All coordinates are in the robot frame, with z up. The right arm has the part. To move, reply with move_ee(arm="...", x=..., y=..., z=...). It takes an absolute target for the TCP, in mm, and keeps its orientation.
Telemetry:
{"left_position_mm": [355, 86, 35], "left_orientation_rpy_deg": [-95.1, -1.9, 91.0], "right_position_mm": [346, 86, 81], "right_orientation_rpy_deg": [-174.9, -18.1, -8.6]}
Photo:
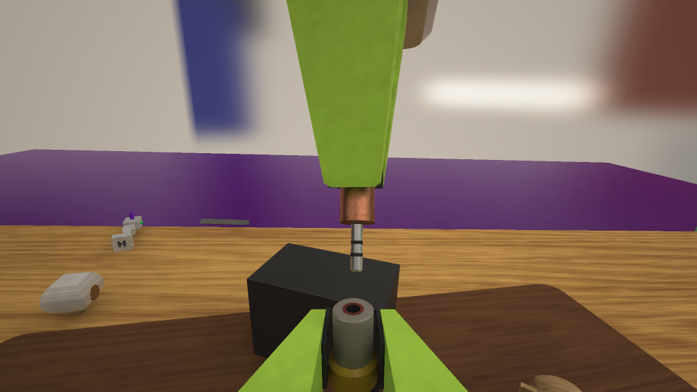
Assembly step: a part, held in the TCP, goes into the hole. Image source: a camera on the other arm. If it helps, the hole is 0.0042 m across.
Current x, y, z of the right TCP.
[346, 86, 81]
